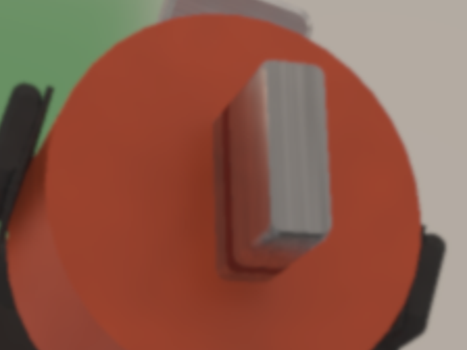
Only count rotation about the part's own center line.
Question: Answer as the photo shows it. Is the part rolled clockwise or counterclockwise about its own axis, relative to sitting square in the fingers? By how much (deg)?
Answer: counterclockwise, 18.3°

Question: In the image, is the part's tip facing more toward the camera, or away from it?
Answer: toward

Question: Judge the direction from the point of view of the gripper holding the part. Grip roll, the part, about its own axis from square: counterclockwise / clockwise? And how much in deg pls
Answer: clockwise, 18.3°

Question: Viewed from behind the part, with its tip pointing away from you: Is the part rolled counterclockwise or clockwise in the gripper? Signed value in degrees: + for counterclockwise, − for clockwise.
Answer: -18.3

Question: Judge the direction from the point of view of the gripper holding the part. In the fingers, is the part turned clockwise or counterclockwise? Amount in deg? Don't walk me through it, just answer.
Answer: clockwise, 18.3°
